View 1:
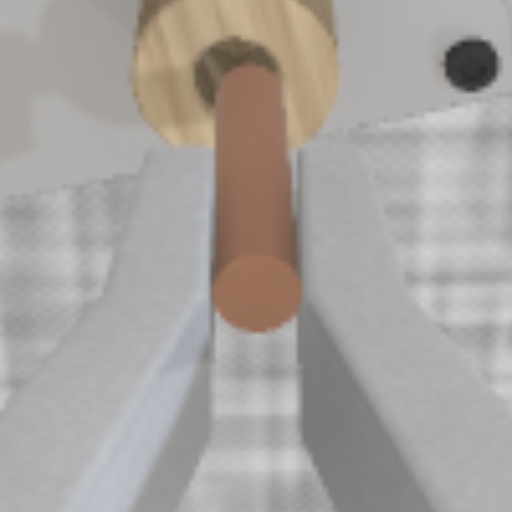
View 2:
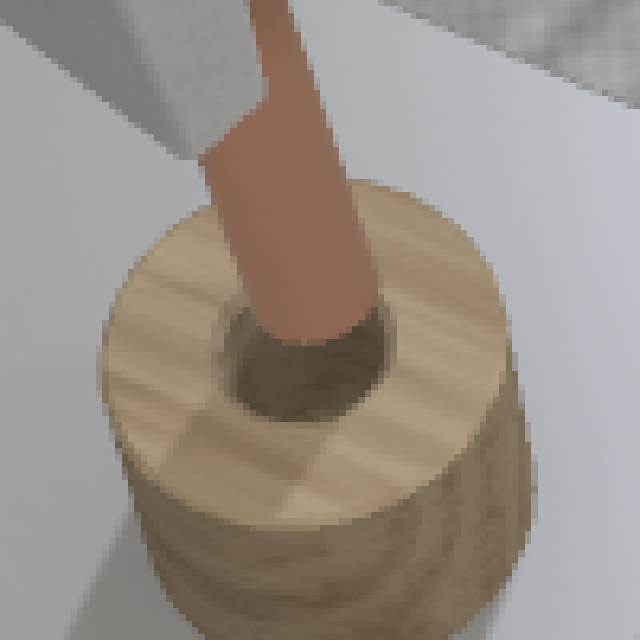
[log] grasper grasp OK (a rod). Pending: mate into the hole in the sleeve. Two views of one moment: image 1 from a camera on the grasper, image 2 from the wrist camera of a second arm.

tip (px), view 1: x=250, y=96
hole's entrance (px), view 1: x=235, y=79
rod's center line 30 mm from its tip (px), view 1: x=255, y=239
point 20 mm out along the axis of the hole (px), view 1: x=232, y=192
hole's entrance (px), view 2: x=302, y=344
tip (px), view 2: x=314, y=290
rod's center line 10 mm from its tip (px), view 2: x=271, y=165
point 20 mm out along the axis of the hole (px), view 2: x=249, y=126
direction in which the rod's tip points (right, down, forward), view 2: [0.11, 0.66, 0.74]
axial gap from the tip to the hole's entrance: 3 mm
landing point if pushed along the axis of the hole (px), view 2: x=323, y=325
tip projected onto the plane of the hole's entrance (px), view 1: x=250, y=79

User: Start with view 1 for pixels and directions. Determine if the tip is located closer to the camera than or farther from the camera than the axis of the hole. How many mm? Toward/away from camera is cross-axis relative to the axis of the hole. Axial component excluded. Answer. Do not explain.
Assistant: 0 mm

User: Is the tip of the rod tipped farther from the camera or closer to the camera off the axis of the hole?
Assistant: farther

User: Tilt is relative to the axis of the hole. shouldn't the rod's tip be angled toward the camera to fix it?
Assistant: yes

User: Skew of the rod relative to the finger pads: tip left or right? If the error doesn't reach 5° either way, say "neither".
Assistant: neither

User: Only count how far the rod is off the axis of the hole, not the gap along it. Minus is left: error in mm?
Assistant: 1 mm

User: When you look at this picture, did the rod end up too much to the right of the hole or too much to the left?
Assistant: right

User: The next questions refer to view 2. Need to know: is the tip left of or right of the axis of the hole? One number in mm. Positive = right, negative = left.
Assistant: 1

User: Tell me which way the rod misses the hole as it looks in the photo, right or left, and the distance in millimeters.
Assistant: Right, 1 millimeter
